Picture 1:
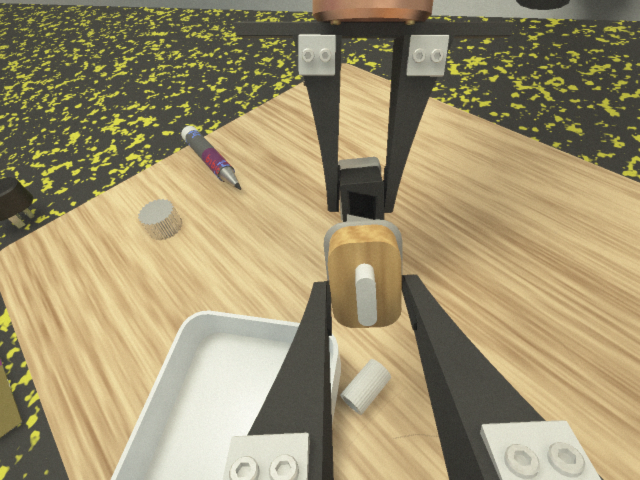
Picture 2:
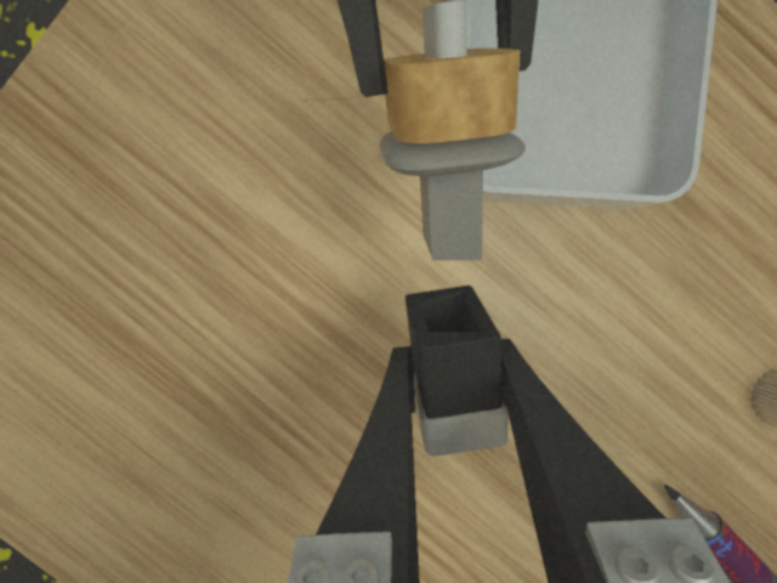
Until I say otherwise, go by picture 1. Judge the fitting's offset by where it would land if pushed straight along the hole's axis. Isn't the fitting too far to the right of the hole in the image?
No
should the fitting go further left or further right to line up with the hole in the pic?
further right
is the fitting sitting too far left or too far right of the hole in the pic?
too far left
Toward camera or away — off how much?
2 mm away from the camera.
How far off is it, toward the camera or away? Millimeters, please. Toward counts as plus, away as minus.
-2 mm
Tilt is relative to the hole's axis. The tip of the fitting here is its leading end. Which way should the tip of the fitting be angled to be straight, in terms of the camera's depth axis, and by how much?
Toward the camera, 3°
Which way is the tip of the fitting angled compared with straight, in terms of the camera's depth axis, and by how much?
Away from the camera, 3°
